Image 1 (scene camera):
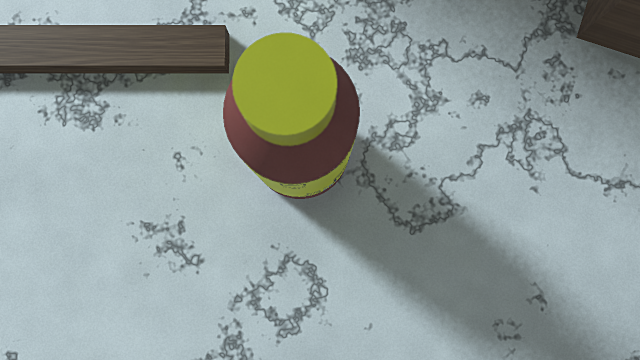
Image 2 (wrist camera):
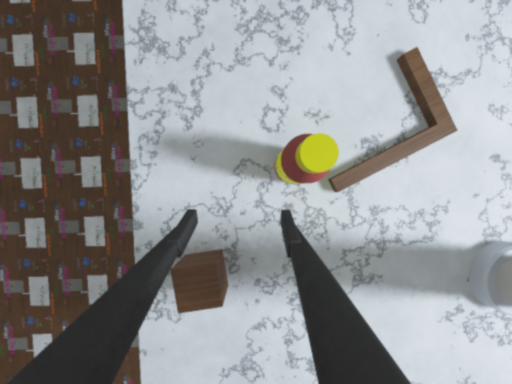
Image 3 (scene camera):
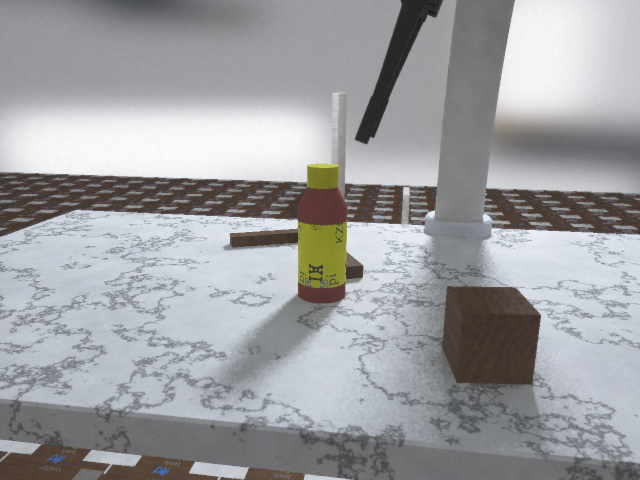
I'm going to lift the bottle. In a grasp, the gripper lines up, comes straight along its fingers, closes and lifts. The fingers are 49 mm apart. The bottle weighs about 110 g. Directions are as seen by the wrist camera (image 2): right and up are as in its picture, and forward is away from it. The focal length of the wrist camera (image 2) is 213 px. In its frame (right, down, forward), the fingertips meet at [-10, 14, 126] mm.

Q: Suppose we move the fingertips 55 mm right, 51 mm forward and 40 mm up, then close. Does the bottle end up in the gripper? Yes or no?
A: Yes

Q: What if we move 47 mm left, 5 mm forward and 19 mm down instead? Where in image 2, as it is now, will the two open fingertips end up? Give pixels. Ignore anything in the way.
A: [123, 246] and [202, 246]

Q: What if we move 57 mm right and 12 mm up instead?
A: [294, 196] and [377, 196]

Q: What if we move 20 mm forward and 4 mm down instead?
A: [205, 218] and [277, 218]

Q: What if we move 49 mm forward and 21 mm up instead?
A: [214, 184] and [273, 184]
